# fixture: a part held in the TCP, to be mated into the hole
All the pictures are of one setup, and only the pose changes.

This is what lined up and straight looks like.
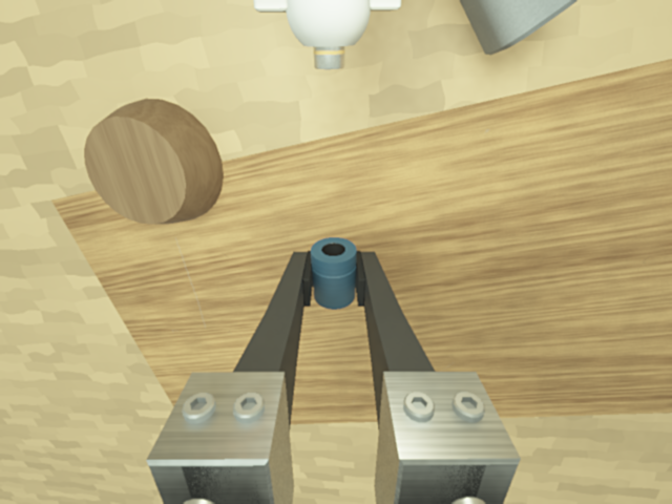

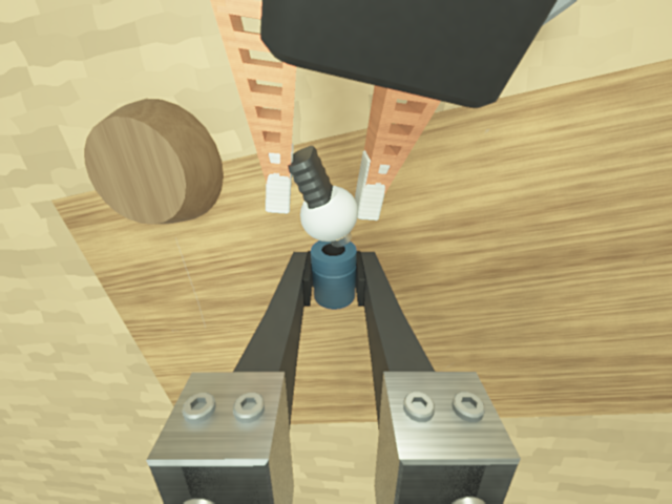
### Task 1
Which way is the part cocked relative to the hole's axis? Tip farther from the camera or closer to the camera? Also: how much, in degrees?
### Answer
farther, 2°
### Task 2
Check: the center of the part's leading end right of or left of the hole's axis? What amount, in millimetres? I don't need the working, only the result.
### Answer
right, 3.3 mm
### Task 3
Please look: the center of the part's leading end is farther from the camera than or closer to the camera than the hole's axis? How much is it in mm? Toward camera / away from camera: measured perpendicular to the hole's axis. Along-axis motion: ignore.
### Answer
farther, 3.1 mm
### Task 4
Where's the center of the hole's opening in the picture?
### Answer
(333, 249)

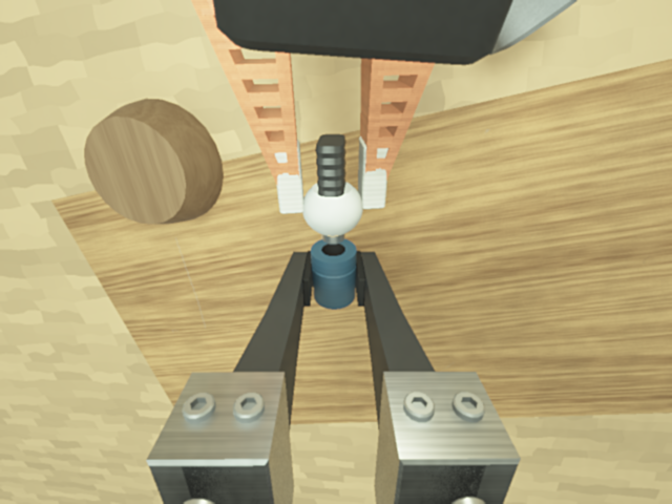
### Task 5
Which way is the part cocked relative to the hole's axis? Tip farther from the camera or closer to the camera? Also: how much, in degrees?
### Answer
0°
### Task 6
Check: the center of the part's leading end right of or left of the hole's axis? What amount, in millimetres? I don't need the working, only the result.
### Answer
0.0 mm
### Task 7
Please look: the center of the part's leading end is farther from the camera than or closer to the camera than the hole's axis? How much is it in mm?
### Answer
0.0 mm
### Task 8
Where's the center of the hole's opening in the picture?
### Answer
(333, 249)
